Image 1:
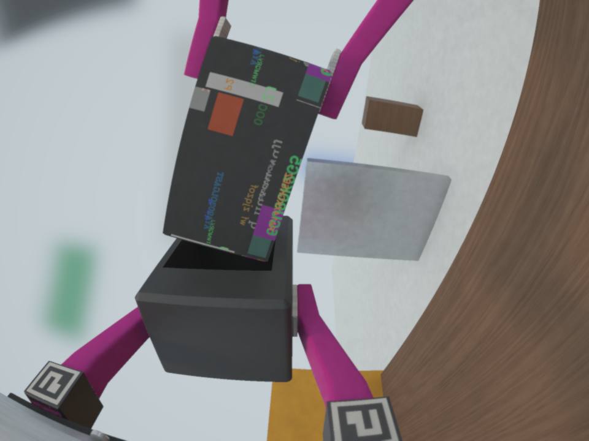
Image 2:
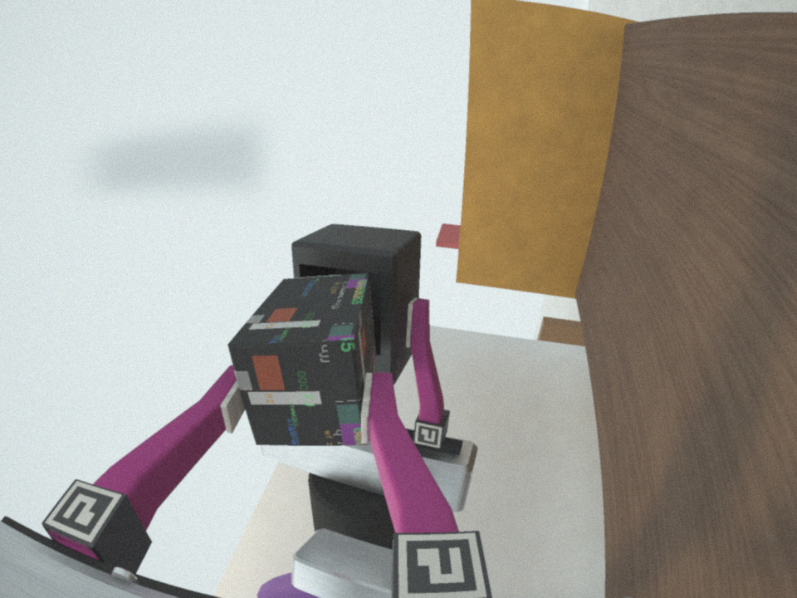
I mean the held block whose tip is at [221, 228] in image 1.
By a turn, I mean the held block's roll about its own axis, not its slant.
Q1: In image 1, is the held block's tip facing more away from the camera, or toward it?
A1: away

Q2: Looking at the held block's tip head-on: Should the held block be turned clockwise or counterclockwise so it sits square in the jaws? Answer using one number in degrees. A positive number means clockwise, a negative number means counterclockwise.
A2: -5

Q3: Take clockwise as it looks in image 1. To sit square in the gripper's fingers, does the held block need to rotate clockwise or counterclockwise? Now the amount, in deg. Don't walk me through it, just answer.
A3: clockwise, 5 deg
